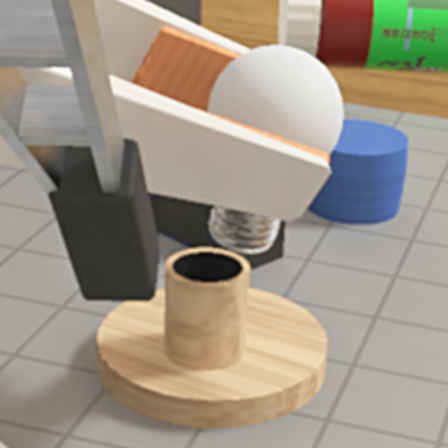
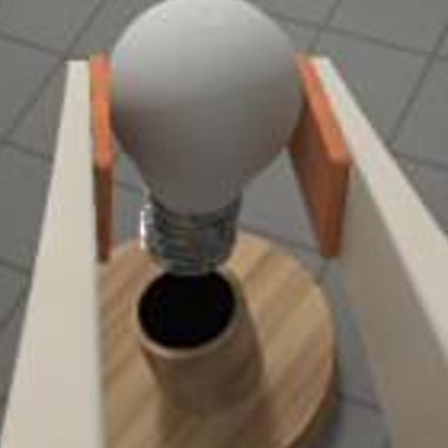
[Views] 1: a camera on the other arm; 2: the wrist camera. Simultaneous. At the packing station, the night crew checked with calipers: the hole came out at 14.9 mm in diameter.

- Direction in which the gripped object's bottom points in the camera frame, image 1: [-0.27, 0.77, 0.58]

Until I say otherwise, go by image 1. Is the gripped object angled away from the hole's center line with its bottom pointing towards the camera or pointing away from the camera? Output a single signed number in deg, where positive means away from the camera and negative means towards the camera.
+13

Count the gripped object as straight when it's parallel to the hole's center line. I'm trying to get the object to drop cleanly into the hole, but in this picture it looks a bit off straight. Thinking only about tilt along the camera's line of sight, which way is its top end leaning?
Toward the camera

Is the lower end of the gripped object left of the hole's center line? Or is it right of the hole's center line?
Right

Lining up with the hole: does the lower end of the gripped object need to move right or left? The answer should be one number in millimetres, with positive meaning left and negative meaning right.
+6.6
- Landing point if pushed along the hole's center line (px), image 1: (239, 269)
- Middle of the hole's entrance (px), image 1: (207, 266)
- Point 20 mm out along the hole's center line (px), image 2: (158, 235)

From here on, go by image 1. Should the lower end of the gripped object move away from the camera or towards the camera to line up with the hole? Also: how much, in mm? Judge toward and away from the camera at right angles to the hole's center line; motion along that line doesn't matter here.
0.6 mm away
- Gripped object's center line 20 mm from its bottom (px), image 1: (263, 155)

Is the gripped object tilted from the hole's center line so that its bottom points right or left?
Left

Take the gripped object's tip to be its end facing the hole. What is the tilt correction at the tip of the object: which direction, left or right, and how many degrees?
Right, 10°
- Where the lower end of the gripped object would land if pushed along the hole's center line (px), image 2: (198, 269)
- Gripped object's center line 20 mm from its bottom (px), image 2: (198, 145)
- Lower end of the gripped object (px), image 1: (241, 233)
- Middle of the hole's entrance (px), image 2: (186, 306)
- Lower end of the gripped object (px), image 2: (188, 240)
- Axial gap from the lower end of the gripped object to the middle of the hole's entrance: 8.2 mm

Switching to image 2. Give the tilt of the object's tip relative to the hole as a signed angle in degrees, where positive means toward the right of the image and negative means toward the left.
-16°

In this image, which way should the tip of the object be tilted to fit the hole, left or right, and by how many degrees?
Right, 16 degrees
